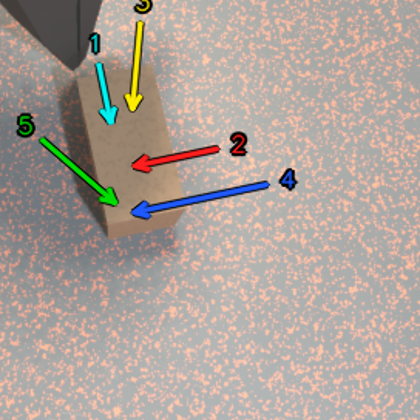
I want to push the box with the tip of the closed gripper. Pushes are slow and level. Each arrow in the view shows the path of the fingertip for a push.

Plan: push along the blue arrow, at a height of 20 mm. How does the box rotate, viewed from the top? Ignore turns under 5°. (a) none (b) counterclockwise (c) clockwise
c
